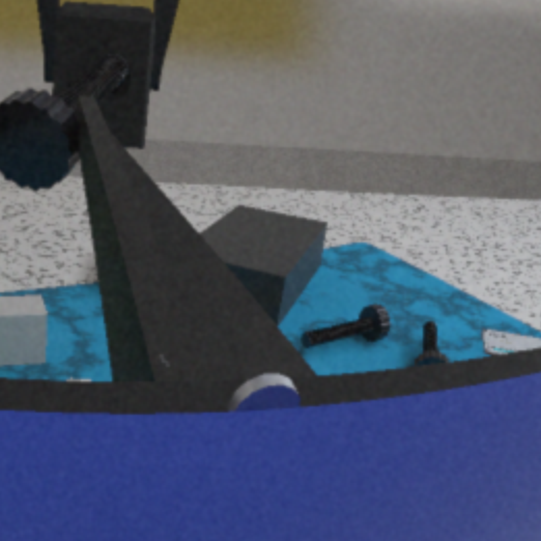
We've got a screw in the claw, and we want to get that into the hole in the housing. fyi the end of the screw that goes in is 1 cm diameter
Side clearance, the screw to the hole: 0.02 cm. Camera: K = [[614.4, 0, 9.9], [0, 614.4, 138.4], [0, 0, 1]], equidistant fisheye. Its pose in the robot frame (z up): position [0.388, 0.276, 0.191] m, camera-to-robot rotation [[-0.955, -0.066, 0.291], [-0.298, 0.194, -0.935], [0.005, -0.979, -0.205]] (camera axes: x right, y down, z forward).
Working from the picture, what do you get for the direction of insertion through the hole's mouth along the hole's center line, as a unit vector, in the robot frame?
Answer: [0.14, -0.99, 0.09]
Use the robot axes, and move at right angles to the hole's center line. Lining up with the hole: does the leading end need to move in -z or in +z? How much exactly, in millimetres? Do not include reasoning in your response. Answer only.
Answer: -z, 4.3 mm
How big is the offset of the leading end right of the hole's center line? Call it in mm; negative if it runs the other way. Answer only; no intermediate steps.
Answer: 1.7
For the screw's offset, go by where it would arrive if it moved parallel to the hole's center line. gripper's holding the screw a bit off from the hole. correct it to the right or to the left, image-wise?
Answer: to the left
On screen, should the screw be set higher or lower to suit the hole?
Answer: lower
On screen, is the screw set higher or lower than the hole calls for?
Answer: higher
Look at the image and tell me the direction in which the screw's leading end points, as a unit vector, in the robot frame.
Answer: [-0.21, -0.95, 0.24]
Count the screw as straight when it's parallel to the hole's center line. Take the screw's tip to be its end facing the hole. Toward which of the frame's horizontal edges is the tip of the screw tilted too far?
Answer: Toward the top edge
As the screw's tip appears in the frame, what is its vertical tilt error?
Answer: Tip tilted up
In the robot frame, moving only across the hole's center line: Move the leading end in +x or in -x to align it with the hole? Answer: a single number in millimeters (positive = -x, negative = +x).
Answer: -1.7
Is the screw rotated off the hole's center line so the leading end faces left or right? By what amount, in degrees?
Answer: Right, 20 deg
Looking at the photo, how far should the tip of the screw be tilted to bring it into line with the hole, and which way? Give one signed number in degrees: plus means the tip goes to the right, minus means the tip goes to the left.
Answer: -20°
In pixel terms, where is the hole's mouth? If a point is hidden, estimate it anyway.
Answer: (108, 79)
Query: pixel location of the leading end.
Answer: (114, 67)
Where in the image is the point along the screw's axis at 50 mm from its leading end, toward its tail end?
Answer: (45, 128)
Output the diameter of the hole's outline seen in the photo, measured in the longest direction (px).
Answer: 32 px
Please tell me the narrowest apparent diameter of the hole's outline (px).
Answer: 31 px
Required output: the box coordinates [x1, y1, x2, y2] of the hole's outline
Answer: [92, 63, 124, 95]
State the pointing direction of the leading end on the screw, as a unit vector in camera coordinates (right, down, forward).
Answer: [0.48, -0.40, 0.78]
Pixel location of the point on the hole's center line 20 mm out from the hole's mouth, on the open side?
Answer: (107, 92)
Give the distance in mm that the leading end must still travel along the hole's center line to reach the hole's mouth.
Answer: Can't tell exactly from nearly end-on: roughly 0 to 13 mm. A side view would settle it.
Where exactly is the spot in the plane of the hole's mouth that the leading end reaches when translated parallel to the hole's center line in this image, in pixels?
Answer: (114, 66)
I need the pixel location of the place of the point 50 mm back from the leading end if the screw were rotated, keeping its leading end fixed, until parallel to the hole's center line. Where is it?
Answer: (114, 105)
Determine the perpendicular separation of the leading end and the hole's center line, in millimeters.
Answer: 4.6 mm
